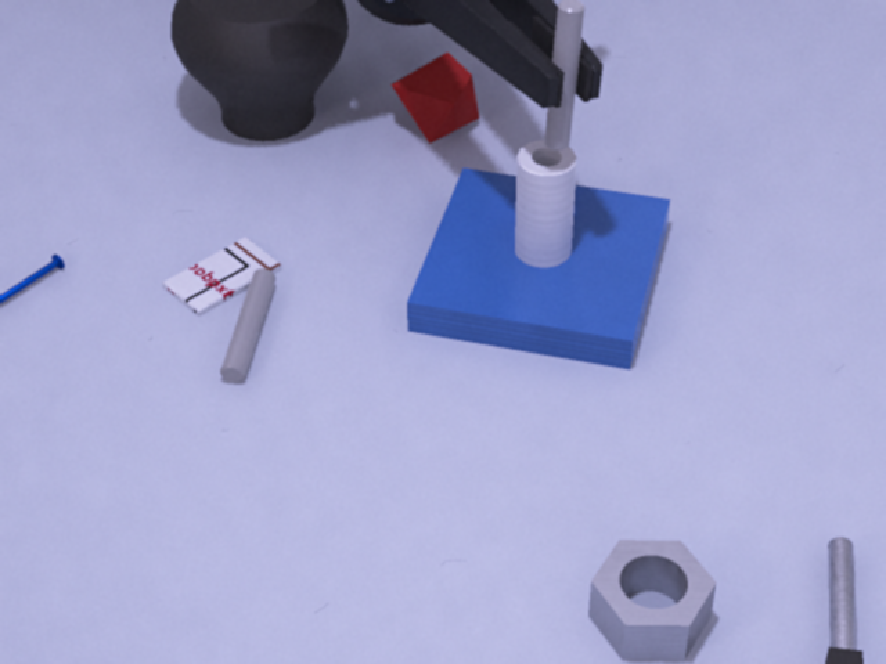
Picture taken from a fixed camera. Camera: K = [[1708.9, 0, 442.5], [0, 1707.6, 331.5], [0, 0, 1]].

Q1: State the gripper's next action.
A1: Swing the gripped pin's back end 3° left and 6° closer to the camera, pivoting on its tip. Shift the gripped pin 3.2 mm left and 5.5 mm farther from the camera. Then guide it straight in.
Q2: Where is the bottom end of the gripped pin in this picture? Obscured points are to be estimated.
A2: (556, 144)
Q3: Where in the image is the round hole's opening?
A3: (546, 156)
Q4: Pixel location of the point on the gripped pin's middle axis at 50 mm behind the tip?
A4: (570, 11)
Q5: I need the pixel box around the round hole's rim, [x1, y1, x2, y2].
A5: [531, 147, 562, 166]
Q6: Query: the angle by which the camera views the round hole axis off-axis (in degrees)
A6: 53°
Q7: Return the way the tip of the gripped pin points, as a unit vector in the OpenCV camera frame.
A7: [-0.05, 0.80, 0.60]
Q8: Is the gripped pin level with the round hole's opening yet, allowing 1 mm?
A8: no
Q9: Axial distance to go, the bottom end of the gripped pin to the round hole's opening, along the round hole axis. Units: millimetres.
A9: 9.4 mm
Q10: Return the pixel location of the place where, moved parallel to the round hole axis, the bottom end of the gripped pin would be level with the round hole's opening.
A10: (555, 166)
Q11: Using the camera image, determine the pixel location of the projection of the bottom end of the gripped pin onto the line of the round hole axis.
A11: (547, 135)
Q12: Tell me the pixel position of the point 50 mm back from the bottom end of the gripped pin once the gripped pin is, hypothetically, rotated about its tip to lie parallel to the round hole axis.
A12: (562, 19)
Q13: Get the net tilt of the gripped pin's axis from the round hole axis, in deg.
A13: 7°
